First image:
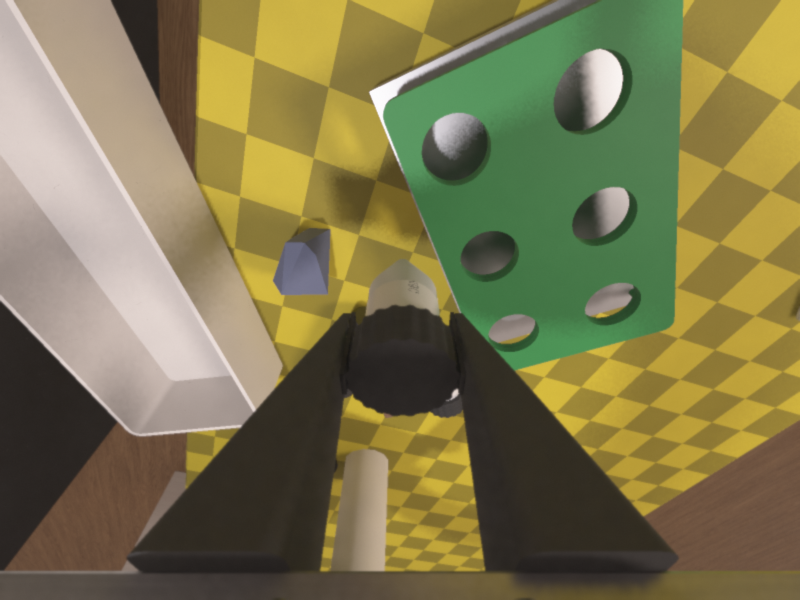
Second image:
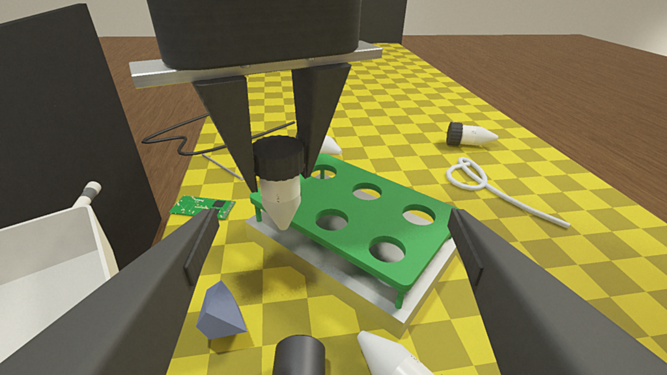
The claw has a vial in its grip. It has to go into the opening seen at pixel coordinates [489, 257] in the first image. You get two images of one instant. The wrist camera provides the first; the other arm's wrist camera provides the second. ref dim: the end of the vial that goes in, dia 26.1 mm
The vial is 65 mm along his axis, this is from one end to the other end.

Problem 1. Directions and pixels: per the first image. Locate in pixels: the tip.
(402, 265)
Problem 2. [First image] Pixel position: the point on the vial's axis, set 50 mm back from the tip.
(402, 343)
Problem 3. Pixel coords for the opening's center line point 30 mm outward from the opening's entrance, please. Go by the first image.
(505, 295)
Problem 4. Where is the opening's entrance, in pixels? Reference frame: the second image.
(331, 219)
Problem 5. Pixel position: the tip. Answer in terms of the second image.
(283, 227)
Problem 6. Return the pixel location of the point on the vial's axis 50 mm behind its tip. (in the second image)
(278, 168)
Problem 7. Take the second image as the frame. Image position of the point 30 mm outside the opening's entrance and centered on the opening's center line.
(332, 187)
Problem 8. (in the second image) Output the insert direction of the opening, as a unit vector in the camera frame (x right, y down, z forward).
[-0.03, 0.82, 0.57]
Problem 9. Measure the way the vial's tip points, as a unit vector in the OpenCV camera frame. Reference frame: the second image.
[-0.03, 0.82, 0.57]
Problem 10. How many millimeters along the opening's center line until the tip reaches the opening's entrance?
7.8 mm
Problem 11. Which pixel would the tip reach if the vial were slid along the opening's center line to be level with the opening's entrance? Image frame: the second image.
(284, 235)
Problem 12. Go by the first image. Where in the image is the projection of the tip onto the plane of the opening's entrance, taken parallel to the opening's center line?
(402, 256)
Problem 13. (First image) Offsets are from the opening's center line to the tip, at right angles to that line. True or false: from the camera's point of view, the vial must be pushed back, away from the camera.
True
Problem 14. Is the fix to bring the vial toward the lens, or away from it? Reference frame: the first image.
Away from the lens, 10.2 mm.
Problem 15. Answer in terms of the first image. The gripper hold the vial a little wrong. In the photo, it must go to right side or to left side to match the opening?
Right side
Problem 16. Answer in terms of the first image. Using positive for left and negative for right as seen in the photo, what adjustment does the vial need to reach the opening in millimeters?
-38.5 mm
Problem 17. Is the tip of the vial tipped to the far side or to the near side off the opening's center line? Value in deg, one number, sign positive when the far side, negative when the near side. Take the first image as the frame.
0
